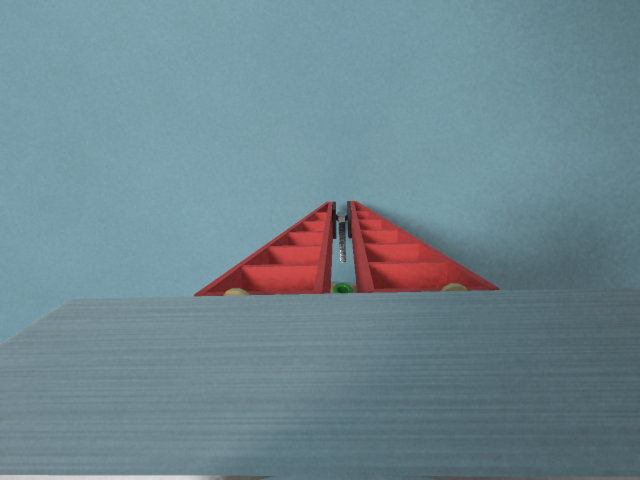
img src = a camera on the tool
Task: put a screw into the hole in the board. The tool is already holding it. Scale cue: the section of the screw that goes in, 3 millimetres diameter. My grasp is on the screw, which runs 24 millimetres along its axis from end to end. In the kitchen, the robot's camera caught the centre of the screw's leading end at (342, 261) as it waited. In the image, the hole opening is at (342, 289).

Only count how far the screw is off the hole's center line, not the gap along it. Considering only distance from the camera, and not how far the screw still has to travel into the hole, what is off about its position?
It is too far from the camera
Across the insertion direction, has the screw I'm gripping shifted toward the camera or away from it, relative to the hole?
It has shifted away from the camera.
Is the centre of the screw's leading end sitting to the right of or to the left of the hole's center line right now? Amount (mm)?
Left, 1 mm
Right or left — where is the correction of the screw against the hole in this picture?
Right
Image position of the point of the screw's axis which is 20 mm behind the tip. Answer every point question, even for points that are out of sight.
(341, 222)
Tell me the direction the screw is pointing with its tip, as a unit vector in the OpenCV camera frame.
[0.05, 0.83, 0.56]
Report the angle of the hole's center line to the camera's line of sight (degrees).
49°
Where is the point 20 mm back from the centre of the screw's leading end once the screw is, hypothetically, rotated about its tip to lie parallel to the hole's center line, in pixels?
(346, 223)
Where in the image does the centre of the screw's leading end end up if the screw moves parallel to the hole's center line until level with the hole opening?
(341, 274)
